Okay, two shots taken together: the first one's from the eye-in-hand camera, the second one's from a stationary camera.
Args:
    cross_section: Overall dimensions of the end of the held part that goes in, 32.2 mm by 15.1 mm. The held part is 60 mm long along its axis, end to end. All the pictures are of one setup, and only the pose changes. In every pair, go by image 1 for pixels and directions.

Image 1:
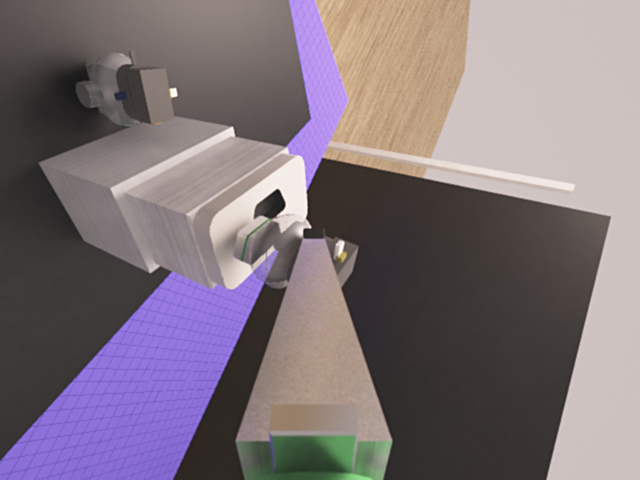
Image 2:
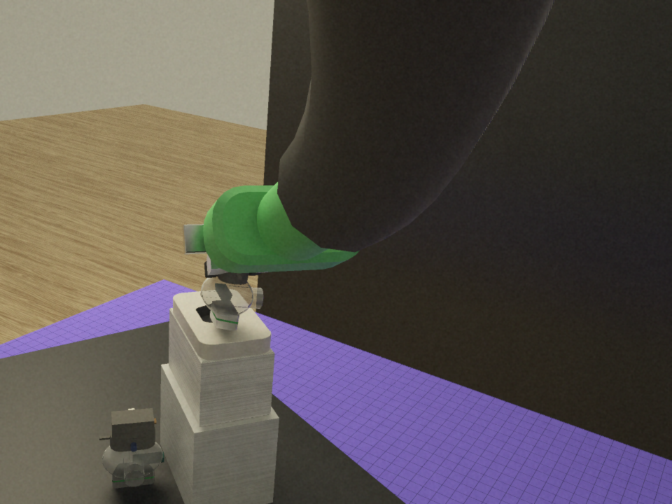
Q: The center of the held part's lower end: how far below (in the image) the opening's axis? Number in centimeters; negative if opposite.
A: +1.76
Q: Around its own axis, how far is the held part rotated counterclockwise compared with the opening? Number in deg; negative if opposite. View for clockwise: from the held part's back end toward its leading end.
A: -6
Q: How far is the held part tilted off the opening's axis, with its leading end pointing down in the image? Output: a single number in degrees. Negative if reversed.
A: -4
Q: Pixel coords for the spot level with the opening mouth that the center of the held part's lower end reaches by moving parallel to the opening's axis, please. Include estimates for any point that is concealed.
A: [243, 231]

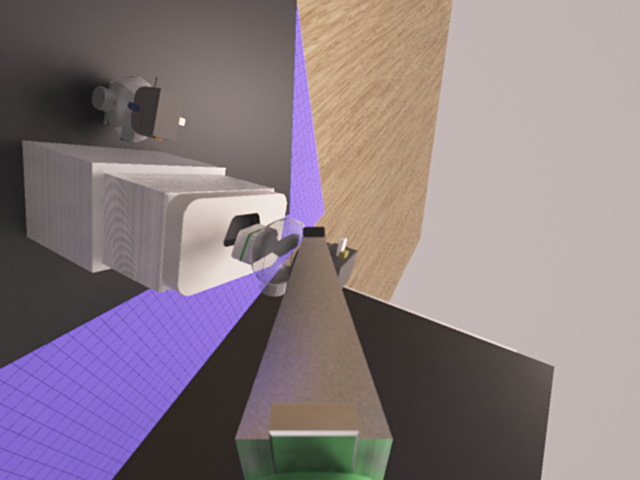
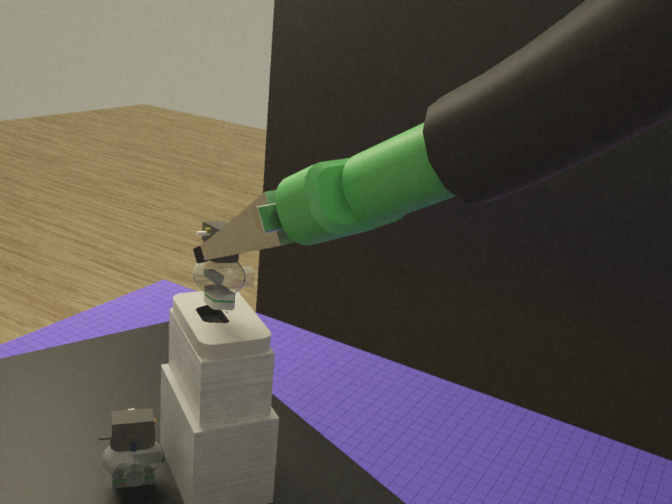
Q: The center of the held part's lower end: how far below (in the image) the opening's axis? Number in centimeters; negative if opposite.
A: +0.50
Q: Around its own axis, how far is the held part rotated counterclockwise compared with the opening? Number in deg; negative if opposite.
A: +3
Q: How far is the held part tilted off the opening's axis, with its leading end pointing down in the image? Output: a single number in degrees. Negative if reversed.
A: -1
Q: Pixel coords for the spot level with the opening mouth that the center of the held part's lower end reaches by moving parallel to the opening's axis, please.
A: [231, 232]

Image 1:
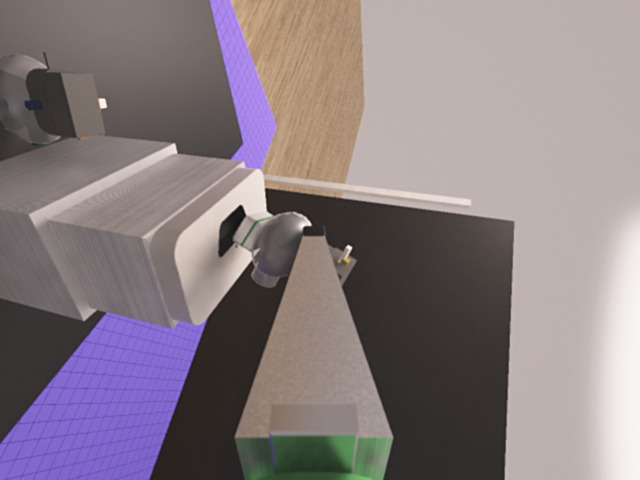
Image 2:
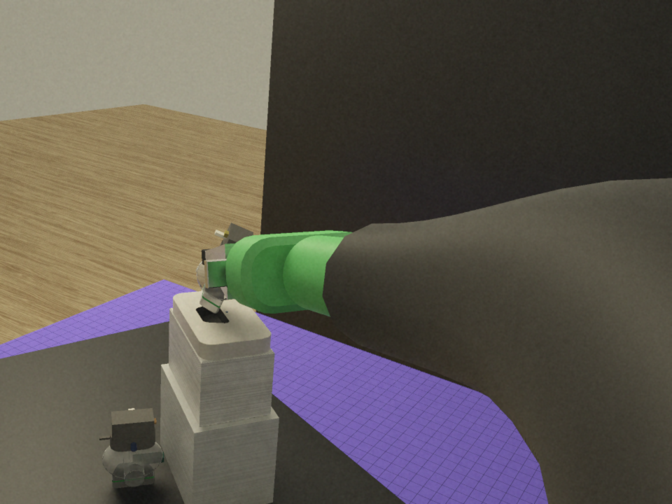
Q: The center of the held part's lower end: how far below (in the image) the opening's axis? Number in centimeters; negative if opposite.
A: -0.37
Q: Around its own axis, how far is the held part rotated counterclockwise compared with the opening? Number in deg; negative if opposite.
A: -20
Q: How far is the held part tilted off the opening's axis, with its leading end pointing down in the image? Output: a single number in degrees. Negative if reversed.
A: -22
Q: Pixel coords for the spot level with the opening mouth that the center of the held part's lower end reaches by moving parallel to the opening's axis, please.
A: [238, 222]

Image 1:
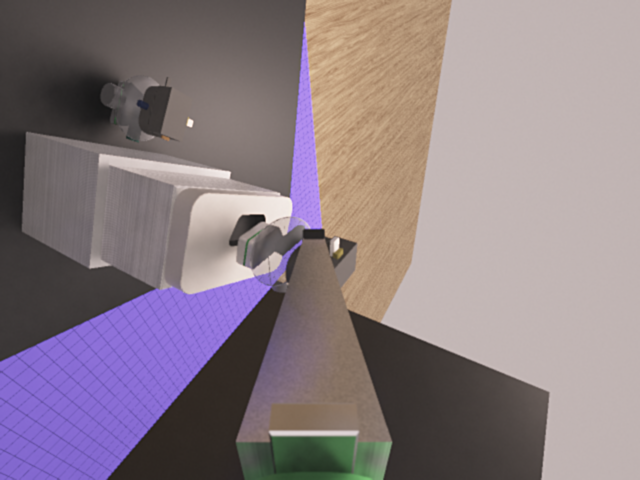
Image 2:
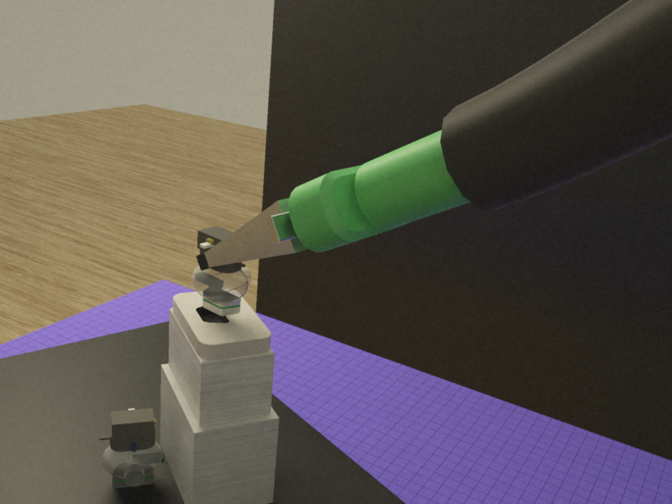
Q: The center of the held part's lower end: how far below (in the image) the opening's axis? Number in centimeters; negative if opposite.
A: +0.55
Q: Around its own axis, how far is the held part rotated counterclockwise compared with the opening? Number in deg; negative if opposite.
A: +25
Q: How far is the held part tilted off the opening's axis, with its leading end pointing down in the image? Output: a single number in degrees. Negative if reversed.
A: 0
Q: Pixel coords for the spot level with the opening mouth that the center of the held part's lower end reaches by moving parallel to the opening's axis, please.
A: [244, 236]
